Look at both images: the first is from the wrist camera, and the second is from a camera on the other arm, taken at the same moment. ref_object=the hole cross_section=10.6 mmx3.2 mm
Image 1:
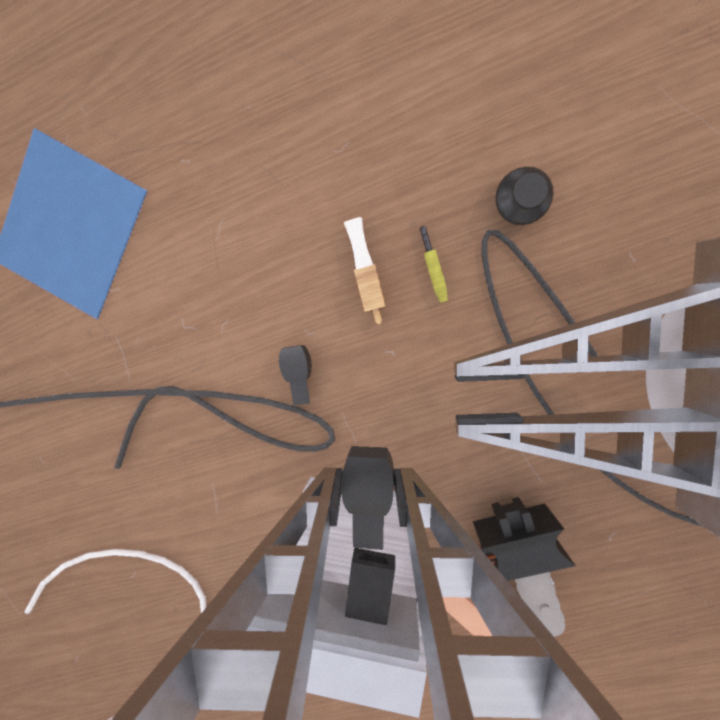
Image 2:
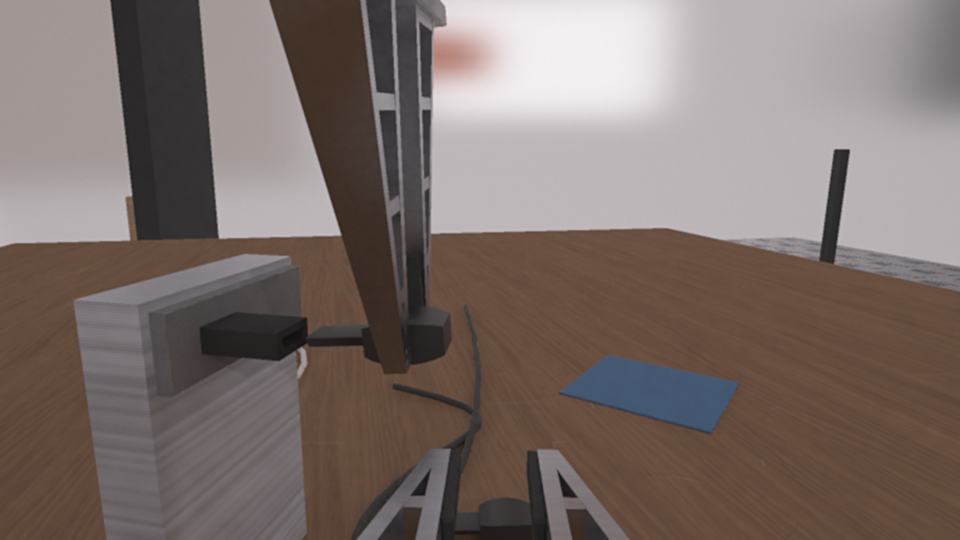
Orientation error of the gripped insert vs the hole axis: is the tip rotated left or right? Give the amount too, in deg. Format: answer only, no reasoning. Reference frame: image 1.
Right, 6°

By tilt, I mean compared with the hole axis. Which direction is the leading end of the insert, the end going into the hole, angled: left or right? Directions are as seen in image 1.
right

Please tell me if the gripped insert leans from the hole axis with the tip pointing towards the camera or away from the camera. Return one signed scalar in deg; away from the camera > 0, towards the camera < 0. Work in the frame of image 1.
4

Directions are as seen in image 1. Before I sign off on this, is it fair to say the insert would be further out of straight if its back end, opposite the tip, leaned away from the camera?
No

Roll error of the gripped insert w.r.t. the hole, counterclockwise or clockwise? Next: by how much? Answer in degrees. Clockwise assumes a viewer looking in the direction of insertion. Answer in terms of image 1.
0°
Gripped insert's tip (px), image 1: [368, 545]
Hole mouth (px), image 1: [373, 558]
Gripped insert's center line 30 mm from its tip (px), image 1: [368, 465]
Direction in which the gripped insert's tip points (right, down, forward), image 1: [0.00, 0.98, 0.21]
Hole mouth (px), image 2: [293, 338]
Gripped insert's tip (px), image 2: [313, 337]
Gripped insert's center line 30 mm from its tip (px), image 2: [429, 333]
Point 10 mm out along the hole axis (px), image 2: [329, 341]
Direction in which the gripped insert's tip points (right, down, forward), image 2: [-0.99, 0.04, 0.10]
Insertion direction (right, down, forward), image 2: [-0.98, -0.05, 0.20]
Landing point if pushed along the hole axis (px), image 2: [298, 335]
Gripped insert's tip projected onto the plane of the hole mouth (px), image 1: [366, 556]

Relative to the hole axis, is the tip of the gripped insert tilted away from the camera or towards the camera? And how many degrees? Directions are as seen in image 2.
Towards, 5°

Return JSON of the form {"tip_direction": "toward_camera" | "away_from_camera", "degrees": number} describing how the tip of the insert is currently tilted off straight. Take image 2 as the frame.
{"tip_direction": "toward_camera", "degrees": 5}
